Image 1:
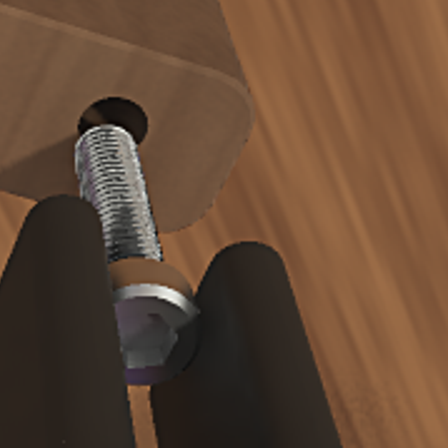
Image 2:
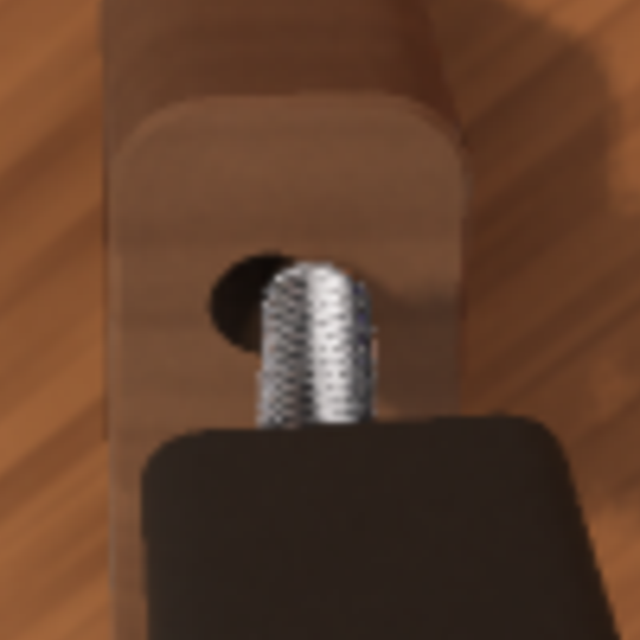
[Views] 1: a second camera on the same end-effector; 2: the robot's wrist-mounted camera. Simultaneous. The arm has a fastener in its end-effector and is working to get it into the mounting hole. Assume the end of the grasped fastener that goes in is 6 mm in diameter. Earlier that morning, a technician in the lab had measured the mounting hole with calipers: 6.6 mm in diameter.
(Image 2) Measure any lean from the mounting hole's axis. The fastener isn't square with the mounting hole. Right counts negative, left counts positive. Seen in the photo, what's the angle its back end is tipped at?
5°
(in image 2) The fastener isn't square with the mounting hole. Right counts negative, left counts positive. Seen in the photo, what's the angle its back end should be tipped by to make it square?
-5°
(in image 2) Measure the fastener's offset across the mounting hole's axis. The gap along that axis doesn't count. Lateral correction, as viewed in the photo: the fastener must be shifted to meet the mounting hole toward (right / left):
Left
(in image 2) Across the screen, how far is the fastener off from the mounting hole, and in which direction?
2.5 mm to the right
